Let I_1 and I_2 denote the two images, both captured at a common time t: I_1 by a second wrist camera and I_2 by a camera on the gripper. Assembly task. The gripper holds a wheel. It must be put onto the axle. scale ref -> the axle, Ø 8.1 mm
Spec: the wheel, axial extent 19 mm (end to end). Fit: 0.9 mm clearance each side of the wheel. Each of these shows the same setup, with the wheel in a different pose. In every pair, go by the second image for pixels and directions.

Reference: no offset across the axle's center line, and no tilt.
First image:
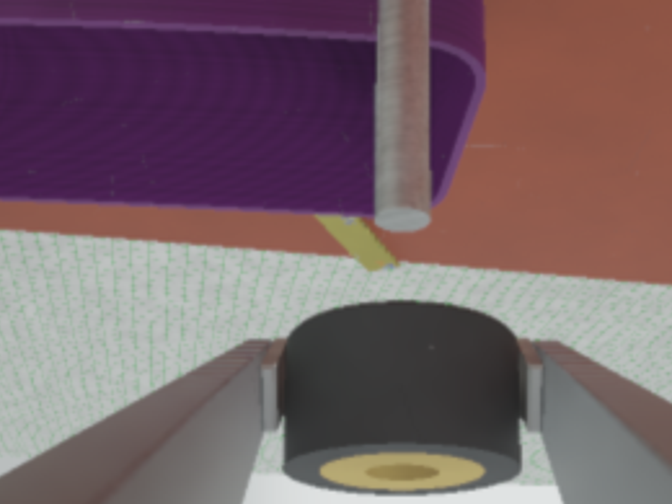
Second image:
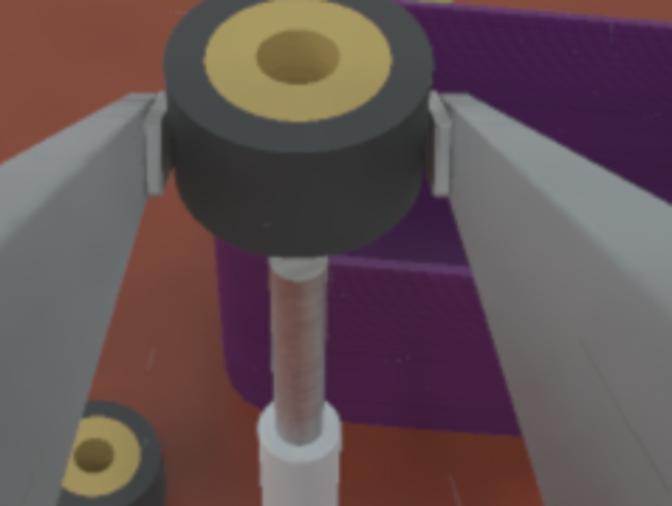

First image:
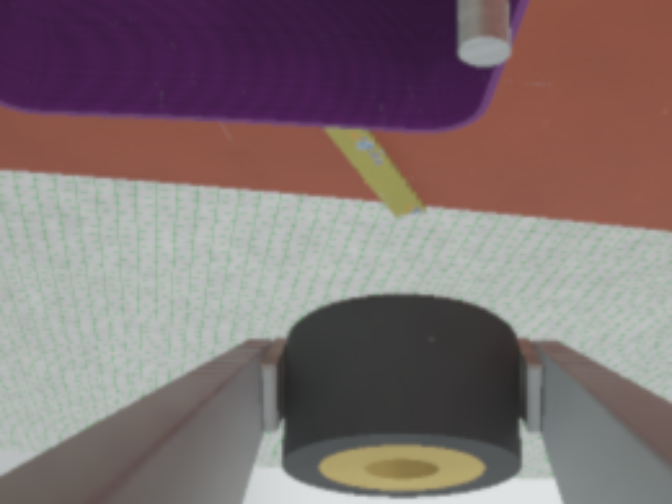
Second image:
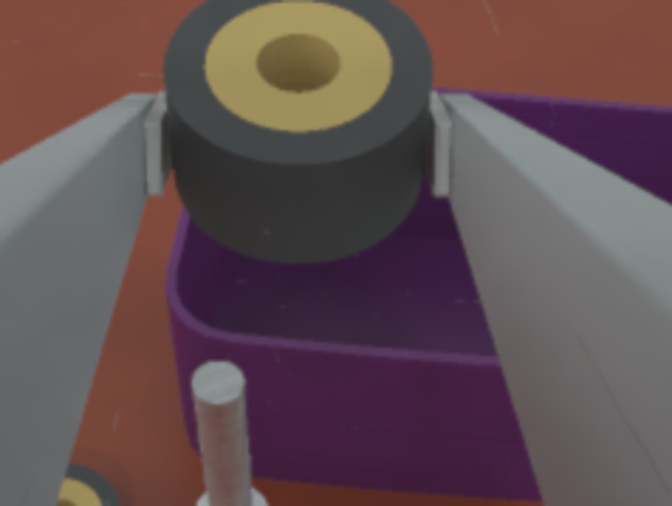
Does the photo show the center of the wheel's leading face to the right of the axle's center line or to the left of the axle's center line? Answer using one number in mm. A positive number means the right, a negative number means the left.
+13
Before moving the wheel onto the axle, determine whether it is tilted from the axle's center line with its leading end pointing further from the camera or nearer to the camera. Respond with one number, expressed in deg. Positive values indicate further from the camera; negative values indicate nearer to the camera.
+3
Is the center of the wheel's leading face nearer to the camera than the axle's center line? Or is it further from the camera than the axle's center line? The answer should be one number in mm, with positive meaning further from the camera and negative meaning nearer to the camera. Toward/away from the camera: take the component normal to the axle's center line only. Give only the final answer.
+1

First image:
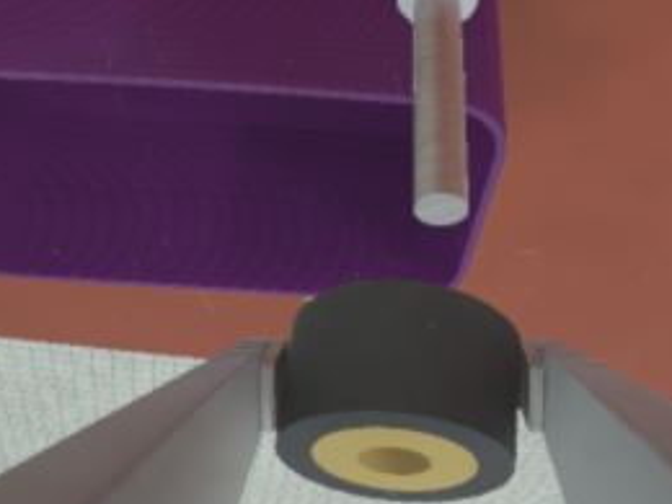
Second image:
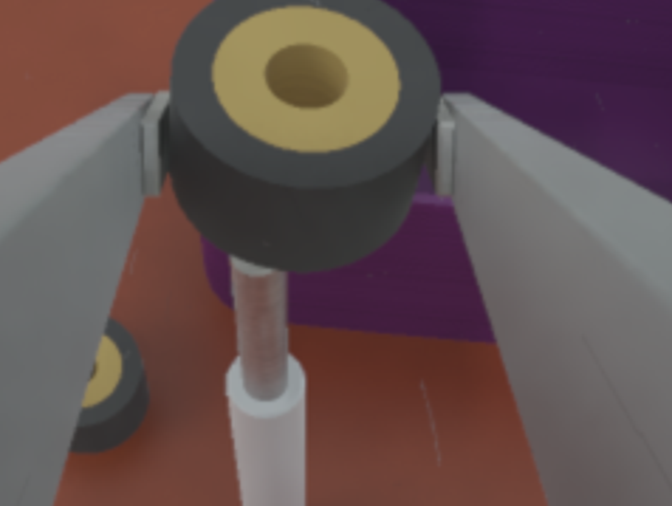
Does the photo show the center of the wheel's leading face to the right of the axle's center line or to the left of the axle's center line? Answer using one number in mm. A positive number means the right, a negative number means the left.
+5
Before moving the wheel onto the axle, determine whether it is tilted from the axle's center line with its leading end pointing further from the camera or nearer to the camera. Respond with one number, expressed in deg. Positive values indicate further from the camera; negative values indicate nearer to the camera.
-1
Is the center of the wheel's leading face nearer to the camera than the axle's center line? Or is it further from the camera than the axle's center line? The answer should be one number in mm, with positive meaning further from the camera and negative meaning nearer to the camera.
-1

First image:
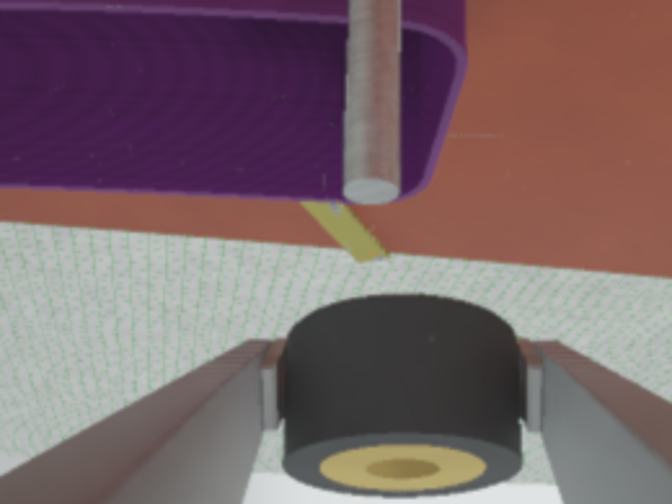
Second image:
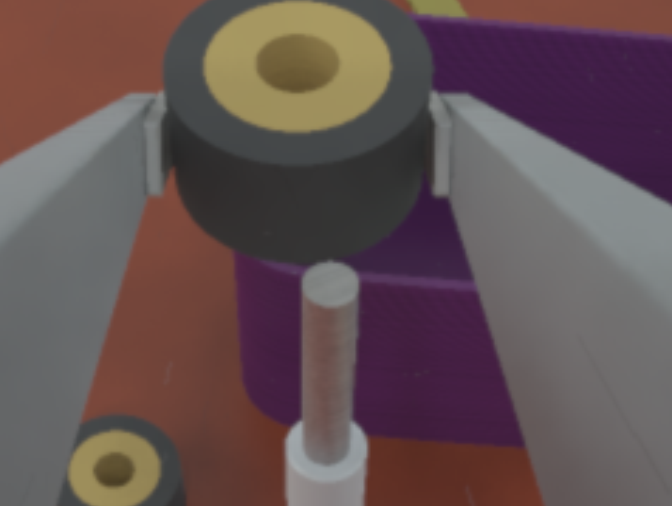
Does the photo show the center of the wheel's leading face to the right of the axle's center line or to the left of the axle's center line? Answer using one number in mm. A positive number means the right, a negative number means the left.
-5
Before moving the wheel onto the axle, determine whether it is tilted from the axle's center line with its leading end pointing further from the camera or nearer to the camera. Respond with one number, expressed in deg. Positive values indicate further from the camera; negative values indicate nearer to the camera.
+3
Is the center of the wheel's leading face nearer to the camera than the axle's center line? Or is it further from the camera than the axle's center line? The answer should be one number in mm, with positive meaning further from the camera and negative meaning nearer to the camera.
+2

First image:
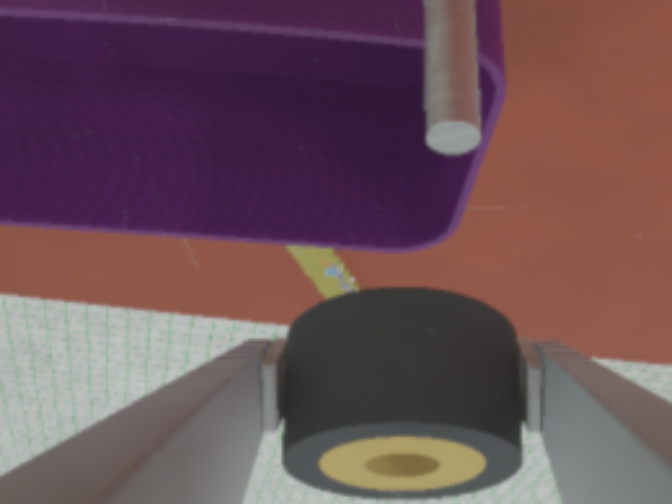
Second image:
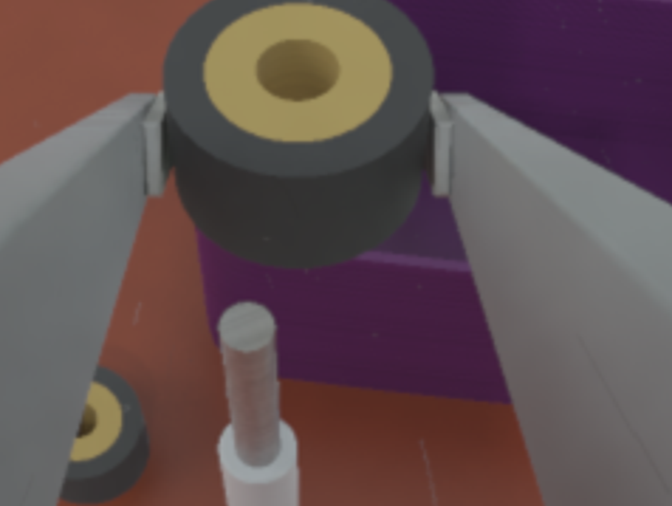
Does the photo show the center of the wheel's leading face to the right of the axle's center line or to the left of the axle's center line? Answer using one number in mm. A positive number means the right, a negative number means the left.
+8
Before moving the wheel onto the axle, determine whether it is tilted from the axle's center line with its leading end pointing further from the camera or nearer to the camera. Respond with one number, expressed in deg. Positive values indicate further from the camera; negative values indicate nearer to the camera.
-2
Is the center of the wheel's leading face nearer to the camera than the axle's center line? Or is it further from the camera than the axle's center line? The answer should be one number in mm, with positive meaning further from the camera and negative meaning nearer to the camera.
+7

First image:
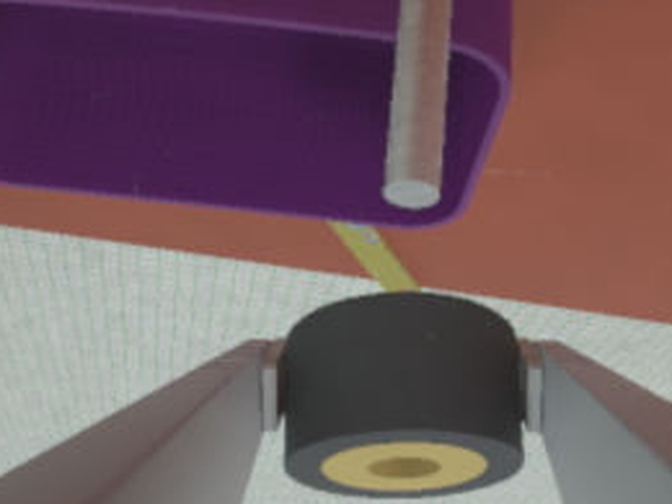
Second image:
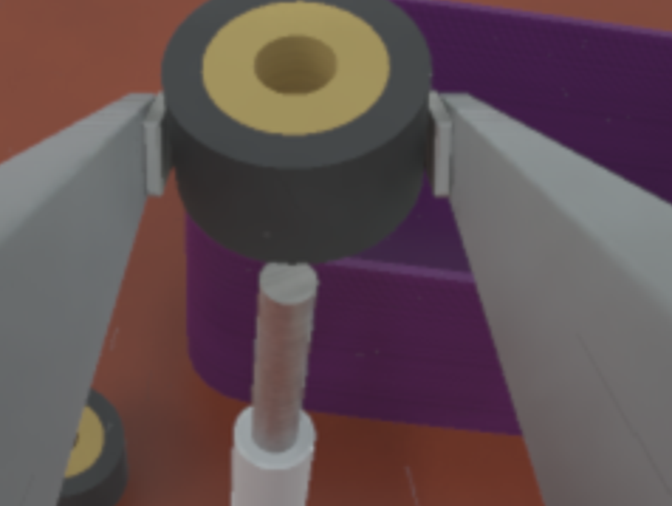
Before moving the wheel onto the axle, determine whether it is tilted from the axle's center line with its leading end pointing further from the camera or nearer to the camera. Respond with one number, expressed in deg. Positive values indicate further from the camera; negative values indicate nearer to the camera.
+2
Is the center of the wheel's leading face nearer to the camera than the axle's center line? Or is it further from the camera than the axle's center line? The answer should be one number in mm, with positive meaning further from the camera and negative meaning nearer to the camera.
+2
